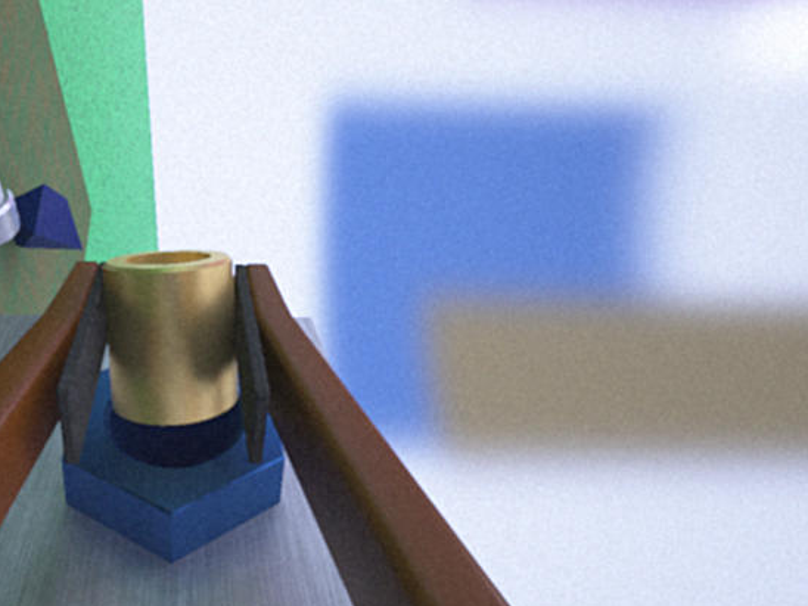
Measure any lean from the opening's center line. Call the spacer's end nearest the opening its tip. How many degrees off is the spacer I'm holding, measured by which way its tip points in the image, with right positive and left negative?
3.5°

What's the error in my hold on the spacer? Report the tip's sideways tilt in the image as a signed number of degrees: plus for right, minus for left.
3.5°

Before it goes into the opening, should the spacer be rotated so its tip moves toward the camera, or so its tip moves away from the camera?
It should be rotated so its tip moves away from the camera.

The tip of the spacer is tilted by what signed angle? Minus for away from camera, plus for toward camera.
+16.5°

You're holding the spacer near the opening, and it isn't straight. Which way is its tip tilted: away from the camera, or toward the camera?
toward
